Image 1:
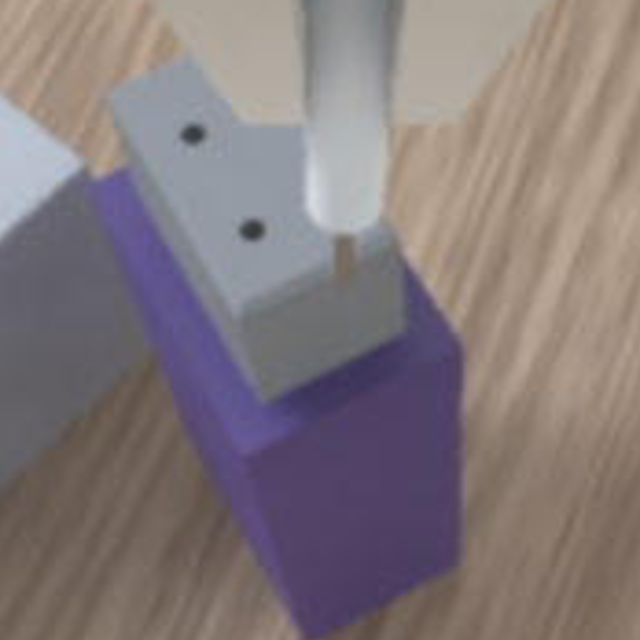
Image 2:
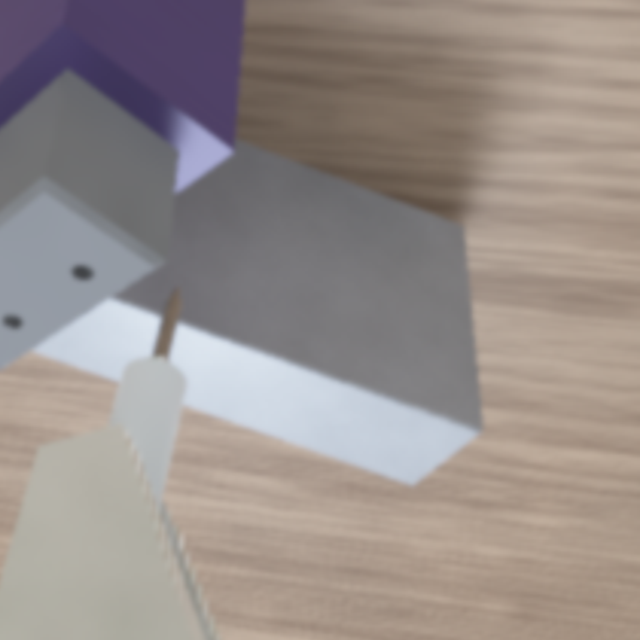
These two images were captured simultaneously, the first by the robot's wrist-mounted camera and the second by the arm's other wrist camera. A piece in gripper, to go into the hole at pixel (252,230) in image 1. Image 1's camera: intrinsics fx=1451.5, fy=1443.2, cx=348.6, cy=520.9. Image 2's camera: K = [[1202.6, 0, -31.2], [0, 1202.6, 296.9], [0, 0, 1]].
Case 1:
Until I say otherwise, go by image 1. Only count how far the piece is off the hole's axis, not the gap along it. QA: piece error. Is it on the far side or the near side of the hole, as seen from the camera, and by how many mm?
Near side, 20.9 mm
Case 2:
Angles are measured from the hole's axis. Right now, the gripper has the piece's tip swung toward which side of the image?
Left
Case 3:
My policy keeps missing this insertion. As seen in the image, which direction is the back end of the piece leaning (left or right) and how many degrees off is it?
Right, 5 degrees
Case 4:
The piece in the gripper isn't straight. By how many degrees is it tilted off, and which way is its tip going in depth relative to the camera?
3°, tip toward the camera
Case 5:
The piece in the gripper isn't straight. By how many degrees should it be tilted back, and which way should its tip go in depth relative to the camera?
3°, tip away from the camera
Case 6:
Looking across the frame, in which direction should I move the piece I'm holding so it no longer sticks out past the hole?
To the left.
